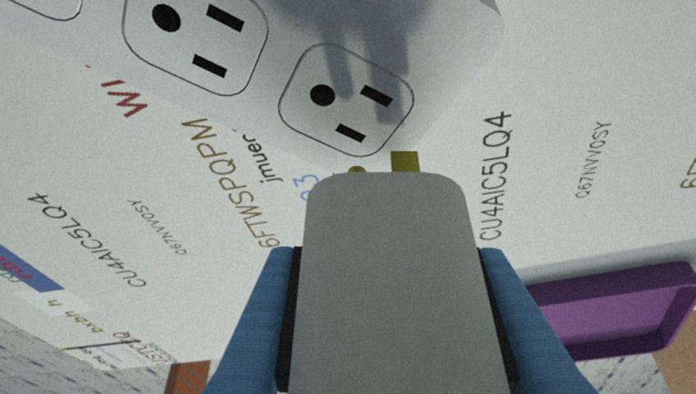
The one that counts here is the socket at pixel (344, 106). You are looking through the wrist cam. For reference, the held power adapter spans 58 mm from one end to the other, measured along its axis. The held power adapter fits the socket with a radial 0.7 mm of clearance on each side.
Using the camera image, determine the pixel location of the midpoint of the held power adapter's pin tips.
x=380, y=171
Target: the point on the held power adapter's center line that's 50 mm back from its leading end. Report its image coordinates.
x=392, y=378
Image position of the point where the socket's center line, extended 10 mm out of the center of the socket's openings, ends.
x=341, y=131
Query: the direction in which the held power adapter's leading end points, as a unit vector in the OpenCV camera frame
[0.01, -0.75, 0.66]
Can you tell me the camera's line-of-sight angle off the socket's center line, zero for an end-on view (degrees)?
35 degrees
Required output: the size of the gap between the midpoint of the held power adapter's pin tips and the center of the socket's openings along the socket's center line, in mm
8 mm
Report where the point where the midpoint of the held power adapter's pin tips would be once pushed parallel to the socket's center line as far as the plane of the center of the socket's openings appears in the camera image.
x=381, y=150
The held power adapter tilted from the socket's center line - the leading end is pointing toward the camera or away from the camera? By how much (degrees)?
toward, 2 degrees
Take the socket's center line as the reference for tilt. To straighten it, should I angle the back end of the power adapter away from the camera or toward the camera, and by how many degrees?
Toward the camera, 2 degrees
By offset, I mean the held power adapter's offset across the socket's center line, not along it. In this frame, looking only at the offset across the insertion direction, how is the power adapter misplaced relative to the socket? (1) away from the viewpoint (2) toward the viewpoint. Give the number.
1
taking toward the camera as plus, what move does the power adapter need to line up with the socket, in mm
+13 mm
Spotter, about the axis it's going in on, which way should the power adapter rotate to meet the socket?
Clockwise
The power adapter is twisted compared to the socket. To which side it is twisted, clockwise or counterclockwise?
Counterclockwise
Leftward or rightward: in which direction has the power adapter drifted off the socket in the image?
Rightward
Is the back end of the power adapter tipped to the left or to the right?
right
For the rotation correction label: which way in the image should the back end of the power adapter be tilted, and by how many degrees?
Left, 4°
